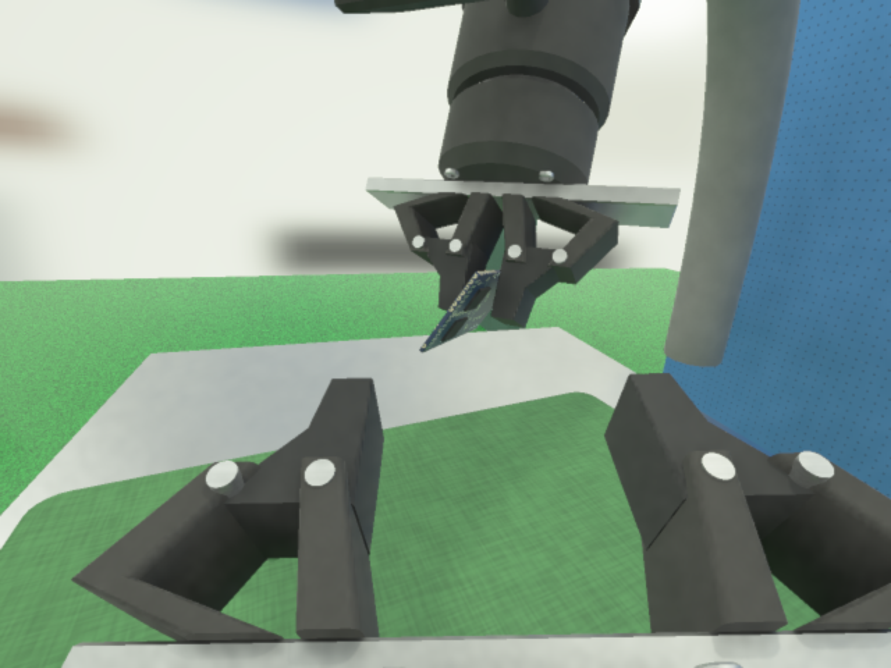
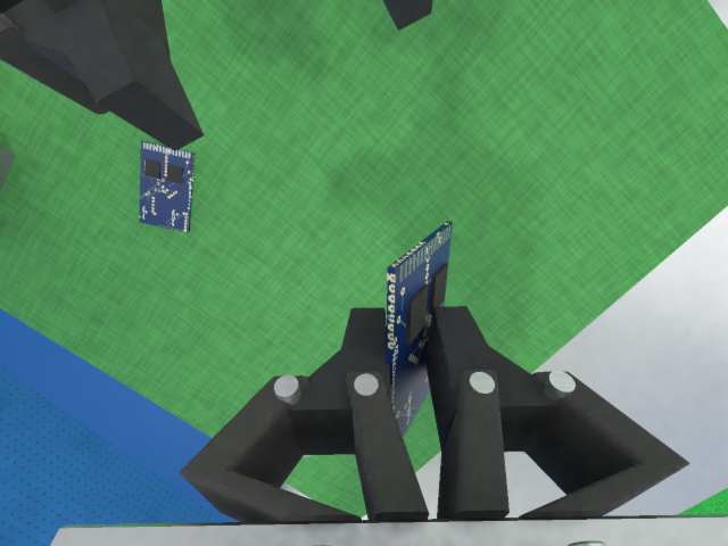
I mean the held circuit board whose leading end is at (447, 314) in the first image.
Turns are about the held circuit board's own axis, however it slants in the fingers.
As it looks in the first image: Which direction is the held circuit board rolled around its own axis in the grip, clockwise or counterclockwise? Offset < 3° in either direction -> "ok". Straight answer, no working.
clockwise
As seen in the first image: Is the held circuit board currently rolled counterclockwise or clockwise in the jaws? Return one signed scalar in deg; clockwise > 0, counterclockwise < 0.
+31
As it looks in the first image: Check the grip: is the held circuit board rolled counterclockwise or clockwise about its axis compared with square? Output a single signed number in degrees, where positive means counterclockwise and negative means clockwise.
-31
